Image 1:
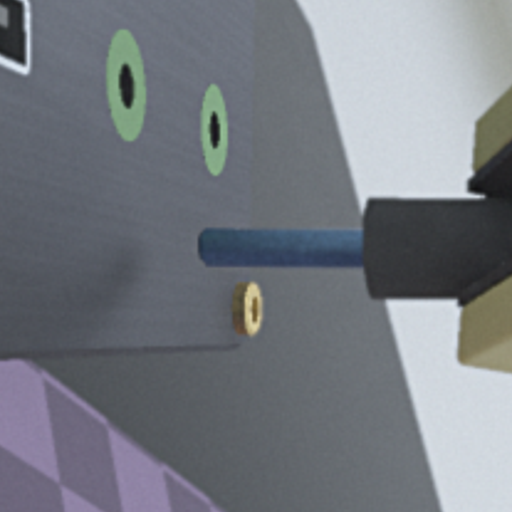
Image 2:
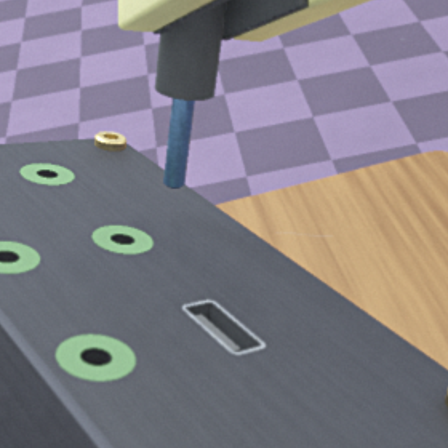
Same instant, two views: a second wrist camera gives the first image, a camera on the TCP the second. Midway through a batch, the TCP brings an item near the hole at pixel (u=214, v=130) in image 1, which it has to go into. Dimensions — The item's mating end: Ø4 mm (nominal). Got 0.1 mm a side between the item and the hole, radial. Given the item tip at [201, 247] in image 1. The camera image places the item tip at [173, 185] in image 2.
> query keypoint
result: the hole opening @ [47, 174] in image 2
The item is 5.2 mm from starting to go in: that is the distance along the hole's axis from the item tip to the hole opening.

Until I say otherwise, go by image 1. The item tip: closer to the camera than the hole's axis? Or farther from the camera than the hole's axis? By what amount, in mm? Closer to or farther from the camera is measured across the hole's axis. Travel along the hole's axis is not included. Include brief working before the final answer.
Image 1: tip at [201, 247], hole at [214, 130]
Image 2: tip at [173, 185], hole at [47, 174]
Let g be the gap along the axis, d the offset away from image 1's camera, and s the offset downward in image 1
s ≈ 12.6 mm
In image 1 it looks -1.6 mm out along the axis: 0.96 g + 0.29 d - 0.01 s = -1.6
In image 2 it looks 22.6 mm across the axis (right is positive): -0.55 d + 0.84 s = 22.6
Solving: g = 5.1 mm, d = -21.8 mm
Answer: 21.8 mm closer

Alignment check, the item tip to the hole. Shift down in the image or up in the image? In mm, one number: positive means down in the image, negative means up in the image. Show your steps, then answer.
Tip at [201, 247], hole at [214, 130]
Gap along the axis ≈ 5.2 mm
Pushed straight in, it lands at [152, 243]
Its miss has a component of 117.8 px down in the image
Scale that way ≈ 9.36 px/mm
Offset = 117.8 / 9.36 = 12.6 mm
Answer: -12.6
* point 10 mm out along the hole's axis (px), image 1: [297, 136]
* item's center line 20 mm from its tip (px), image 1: [390, 249]
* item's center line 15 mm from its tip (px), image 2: [182, 107]
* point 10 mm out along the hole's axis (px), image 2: [52, 124]
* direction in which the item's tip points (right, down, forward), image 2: [-0.12, 0.90, 0.43]
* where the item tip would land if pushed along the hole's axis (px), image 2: [169, 211]

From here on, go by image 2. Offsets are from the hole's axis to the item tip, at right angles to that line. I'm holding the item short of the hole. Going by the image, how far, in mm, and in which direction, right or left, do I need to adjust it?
23.4 mm, left

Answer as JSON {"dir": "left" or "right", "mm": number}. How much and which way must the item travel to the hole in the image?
{"dir": "left", "mm": 23.4}
